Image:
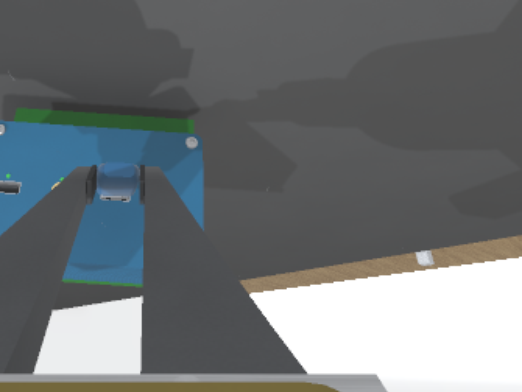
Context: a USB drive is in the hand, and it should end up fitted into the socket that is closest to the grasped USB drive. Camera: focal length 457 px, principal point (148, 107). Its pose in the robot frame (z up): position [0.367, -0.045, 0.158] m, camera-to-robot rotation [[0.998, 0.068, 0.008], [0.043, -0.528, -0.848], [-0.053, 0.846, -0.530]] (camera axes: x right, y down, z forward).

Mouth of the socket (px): (115, 194)
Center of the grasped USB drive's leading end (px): (115, 193)
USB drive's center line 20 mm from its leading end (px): (116, 183)
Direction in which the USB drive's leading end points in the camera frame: [-0.10, 0.37, 0.92]
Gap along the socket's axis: 7.3 mm
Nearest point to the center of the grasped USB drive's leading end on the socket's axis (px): (115, 188)
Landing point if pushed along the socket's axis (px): (115, 199)
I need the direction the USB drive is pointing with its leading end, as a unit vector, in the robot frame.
[-0.07, -0.98, -0.17]
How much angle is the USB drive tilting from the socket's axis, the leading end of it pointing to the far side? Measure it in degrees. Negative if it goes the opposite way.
+10
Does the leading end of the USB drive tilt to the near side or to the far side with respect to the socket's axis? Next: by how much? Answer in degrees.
10 degrees to the far side
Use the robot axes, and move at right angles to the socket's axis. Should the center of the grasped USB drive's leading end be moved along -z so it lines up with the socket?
Yes
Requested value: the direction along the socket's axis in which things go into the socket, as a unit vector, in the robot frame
[0.00, -1.00, 0.00]
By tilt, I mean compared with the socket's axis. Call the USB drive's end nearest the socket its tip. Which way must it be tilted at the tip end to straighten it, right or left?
right
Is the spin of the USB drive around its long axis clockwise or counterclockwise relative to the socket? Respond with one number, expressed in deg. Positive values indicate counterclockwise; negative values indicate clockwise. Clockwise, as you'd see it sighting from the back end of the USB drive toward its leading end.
+3
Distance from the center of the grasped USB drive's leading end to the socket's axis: 2.2 mm
